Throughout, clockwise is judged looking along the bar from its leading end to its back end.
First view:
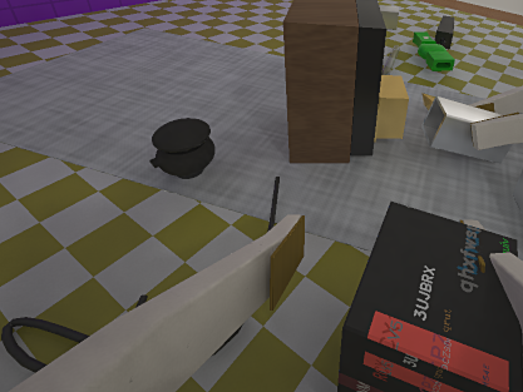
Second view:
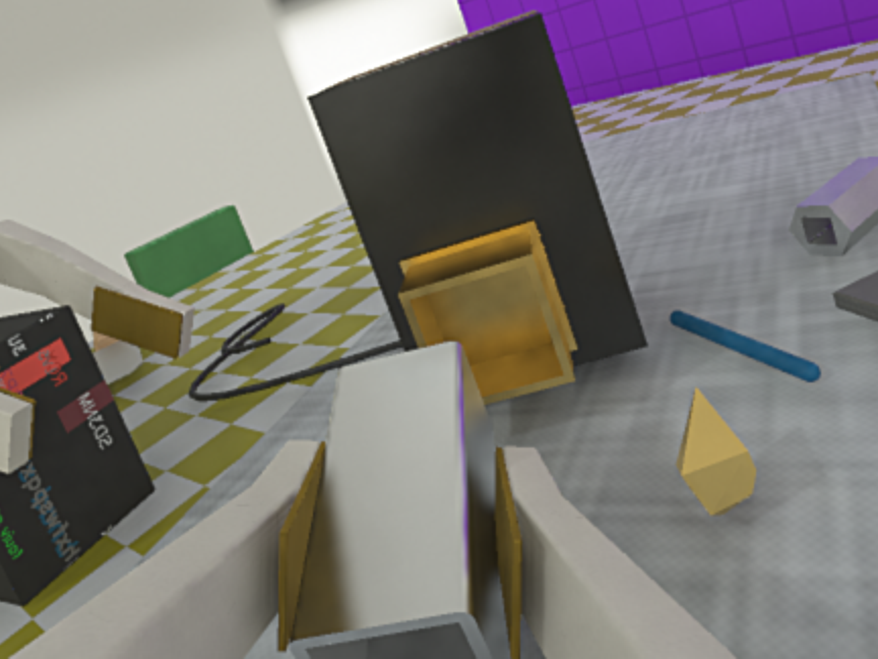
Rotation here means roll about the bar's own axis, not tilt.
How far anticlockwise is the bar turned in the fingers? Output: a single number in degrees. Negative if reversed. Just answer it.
-18
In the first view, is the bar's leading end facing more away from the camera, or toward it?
Toward
